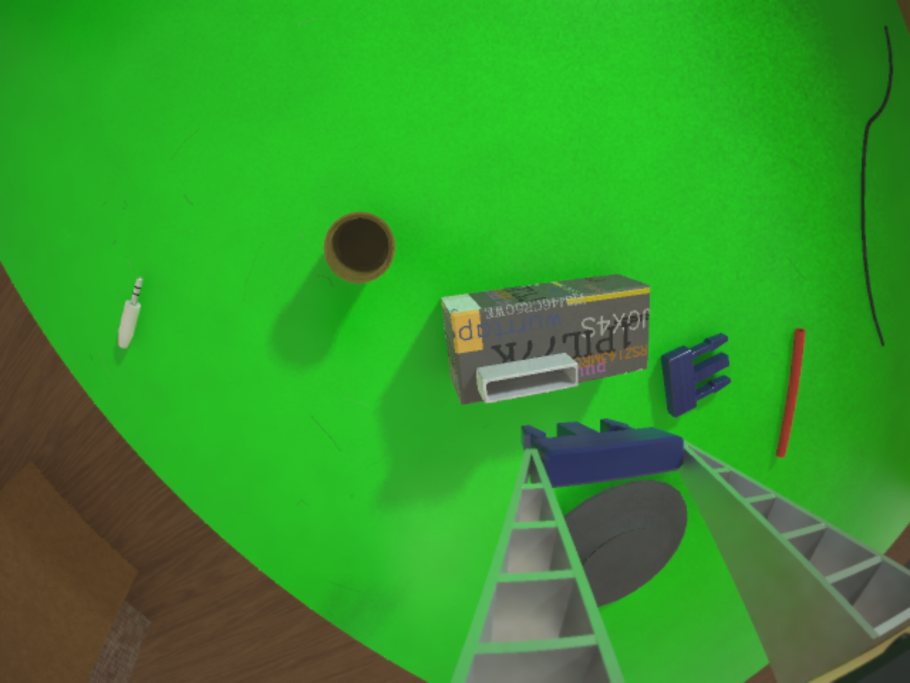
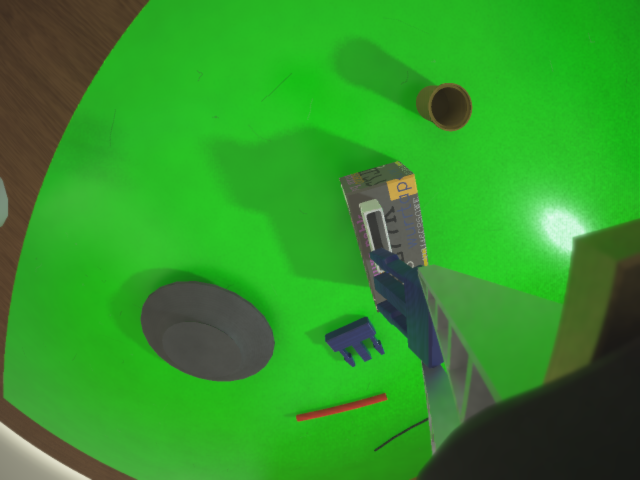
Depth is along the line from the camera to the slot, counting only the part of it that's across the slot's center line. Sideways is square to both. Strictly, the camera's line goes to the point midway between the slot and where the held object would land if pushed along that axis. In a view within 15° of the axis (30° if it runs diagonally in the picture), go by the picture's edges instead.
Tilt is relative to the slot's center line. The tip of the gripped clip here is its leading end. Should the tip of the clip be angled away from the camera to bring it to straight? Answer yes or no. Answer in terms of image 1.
no
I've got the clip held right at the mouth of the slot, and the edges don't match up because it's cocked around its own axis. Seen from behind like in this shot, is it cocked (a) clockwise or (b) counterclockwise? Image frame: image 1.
a
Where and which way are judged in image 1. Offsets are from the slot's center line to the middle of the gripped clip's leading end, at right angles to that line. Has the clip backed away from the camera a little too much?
Yes
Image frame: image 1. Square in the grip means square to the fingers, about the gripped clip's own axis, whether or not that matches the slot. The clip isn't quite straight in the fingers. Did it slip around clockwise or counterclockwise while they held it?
It slipped around counterclockwise, 2.3 degrees.
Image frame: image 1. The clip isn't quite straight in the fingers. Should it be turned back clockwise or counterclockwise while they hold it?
It should be turned back clockwise, 2.3 degrees.
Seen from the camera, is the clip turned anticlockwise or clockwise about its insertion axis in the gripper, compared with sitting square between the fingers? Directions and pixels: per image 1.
Anticlockwise
